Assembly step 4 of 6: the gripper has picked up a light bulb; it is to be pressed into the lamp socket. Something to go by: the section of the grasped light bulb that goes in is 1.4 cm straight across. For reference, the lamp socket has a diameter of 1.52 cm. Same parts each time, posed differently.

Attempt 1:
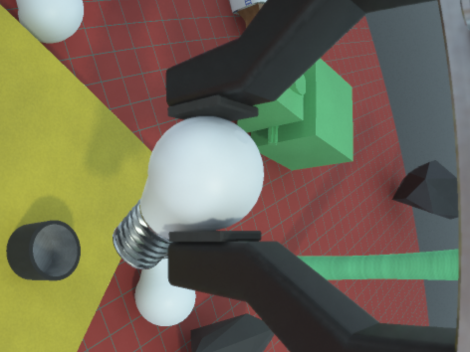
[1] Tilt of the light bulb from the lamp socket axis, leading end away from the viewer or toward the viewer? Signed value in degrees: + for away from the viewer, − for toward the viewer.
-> 2
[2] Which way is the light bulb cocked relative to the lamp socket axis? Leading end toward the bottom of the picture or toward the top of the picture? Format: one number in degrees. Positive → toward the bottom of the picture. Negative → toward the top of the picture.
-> 30
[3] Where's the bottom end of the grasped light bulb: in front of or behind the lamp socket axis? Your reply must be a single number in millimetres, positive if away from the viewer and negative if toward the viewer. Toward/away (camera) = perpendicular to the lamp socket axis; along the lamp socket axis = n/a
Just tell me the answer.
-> 4.2
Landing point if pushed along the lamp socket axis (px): (67, 251)

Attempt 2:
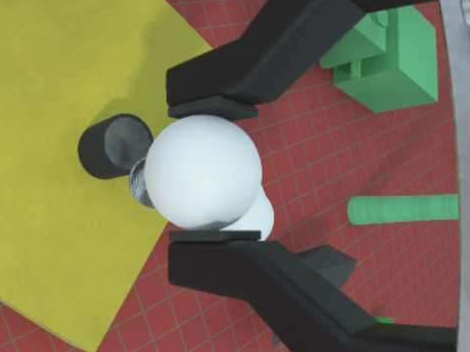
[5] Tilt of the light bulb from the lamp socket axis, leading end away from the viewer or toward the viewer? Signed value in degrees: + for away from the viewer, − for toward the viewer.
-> 12
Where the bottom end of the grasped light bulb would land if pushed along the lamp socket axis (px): (129, 186)

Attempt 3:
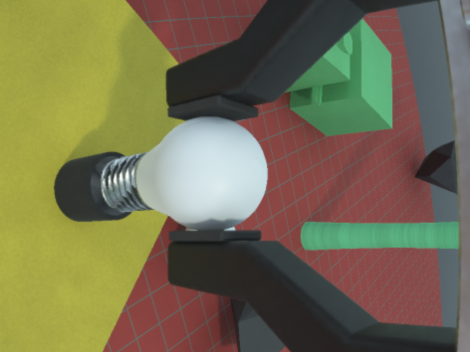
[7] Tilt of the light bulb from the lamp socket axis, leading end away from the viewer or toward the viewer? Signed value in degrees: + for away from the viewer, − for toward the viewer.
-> 0
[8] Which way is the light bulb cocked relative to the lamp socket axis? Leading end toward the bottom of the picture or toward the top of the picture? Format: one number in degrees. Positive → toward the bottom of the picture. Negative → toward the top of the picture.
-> 0
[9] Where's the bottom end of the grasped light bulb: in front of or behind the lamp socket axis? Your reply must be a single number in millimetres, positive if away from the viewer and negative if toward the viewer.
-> 0.0
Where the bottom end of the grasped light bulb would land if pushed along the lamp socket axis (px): (114, 185)

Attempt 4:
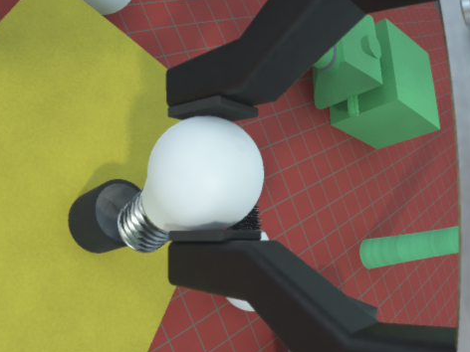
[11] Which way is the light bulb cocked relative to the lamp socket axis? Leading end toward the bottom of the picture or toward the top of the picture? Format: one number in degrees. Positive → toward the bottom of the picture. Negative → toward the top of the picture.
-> 13
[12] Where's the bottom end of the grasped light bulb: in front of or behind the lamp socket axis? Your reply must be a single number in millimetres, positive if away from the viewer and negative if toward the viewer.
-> 1.4
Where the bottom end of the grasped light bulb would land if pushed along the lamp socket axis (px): (133, 231)

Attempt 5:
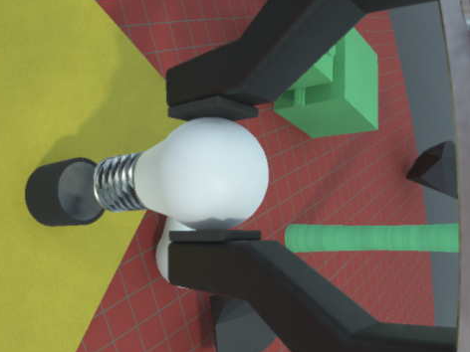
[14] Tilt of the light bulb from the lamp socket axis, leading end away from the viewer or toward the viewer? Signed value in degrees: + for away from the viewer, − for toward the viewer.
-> -7
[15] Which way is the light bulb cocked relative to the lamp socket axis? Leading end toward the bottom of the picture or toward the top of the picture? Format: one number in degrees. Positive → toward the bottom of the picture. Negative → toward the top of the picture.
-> -1
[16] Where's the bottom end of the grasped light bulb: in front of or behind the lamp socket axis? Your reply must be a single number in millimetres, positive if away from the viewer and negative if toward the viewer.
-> 2.3
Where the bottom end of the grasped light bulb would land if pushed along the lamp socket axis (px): (89, 187)

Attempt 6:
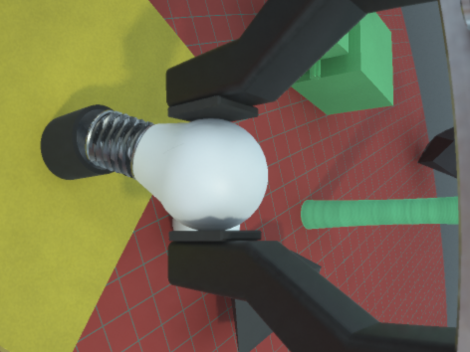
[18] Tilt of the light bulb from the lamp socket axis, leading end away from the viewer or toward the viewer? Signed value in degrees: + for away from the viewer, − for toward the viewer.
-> -13
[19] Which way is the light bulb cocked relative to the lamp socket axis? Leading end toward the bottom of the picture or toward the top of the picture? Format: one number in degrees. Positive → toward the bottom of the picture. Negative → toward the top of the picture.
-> -27
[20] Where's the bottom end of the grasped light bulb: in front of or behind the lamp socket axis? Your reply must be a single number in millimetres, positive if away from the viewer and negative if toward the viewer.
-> -2.4
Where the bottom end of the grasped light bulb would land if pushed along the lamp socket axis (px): (93, 138)

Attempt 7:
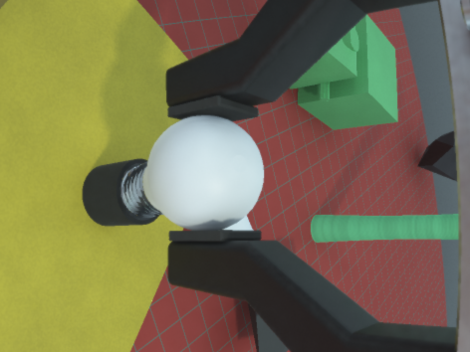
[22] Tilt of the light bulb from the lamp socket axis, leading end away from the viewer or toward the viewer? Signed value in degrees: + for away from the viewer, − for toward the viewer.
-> 16
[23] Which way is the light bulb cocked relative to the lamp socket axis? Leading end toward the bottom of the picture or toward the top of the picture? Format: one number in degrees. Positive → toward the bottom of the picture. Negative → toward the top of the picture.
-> 5
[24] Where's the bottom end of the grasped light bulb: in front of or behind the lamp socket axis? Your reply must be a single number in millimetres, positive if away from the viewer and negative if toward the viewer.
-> -1.6
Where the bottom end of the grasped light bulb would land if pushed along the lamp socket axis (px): (137, 192)

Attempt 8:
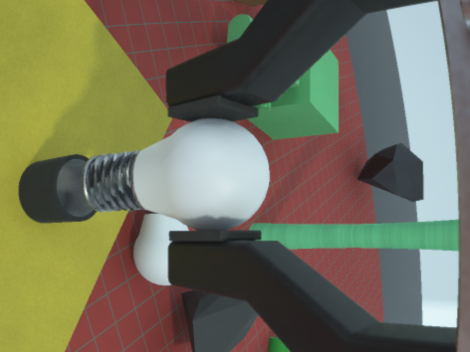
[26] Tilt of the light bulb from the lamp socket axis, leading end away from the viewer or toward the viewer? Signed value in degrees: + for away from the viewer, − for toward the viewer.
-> -12
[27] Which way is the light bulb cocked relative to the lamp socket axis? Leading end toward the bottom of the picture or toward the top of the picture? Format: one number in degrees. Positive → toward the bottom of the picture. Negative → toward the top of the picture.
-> -2
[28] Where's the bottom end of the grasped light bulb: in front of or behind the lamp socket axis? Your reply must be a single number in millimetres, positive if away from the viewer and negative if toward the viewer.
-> -4.0
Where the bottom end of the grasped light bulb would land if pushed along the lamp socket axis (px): (67, 187)
